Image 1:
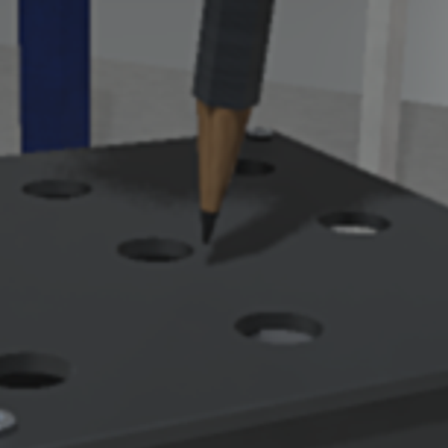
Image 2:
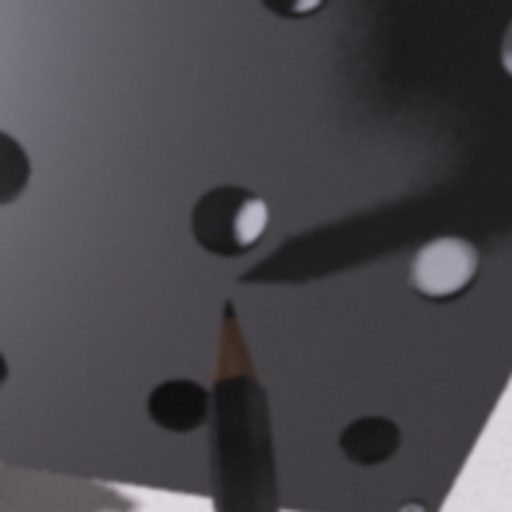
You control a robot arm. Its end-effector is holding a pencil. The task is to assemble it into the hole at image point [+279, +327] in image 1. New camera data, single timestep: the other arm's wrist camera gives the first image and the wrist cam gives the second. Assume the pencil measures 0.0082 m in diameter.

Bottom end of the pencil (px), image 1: (205, 242)
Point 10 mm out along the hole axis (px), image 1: (283, 242)
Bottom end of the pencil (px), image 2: (228, 301)
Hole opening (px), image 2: (180, 406)
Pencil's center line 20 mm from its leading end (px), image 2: (237, 406)
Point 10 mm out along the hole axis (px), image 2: (180, 448)
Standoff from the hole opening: 3.5 mm
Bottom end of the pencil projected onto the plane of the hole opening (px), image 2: (227, 287)
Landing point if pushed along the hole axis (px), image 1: (204, 269)

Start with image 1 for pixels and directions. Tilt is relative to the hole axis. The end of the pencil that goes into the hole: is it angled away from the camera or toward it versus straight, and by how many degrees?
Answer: Away from the camera, 4.4°

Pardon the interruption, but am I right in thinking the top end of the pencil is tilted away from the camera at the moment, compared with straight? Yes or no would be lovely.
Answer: No

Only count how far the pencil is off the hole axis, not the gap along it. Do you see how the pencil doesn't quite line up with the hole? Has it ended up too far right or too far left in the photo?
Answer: It's ended up too far left.

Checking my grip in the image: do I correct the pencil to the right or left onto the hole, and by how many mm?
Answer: Right, 9.1 mm

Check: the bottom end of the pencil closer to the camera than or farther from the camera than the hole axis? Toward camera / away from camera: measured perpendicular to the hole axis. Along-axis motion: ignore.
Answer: Farther

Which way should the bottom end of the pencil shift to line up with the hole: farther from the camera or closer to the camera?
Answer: Closer

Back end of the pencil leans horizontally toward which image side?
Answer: Right

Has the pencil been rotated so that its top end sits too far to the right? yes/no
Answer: yes

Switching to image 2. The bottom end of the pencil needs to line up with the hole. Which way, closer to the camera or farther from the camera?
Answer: Farther

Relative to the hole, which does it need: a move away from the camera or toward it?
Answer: away
